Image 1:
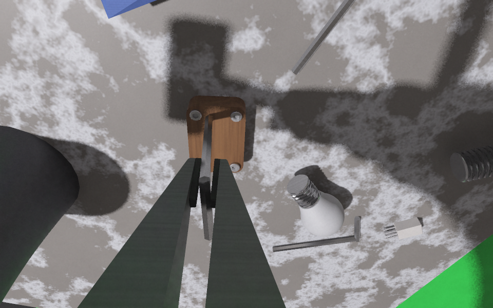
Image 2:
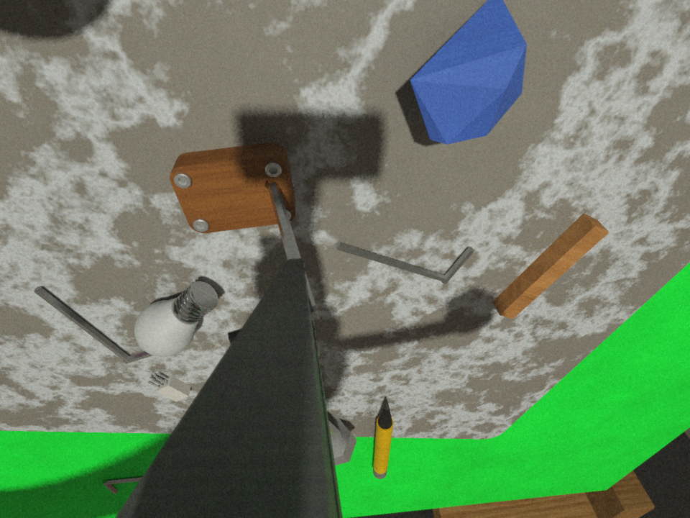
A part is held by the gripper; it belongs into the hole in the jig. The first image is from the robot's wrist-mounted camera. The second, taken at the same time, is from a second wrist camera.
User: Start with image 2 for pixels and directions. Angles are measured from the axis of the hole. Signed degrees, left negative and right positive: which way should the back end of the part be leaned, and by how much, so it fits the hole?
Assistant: -11°
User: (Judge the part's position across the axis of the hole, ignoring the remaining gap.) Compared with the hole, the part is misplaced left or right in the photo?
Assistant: Right
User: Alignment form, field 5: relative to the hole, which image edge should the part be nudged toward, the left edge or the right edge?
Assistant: Left edge
